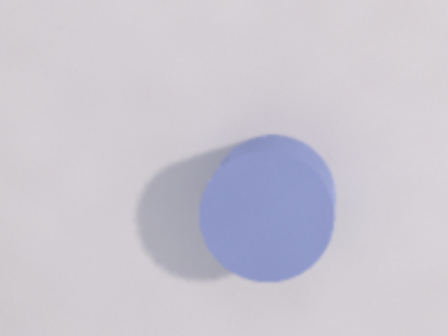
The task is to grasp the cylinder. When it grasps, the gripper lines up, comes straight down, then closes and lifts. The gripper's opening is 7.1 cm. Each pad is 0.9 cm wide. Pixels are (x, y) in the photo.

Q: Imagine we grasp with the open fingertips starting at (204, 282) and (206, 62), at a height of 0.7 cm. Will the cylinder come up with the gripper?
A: No.
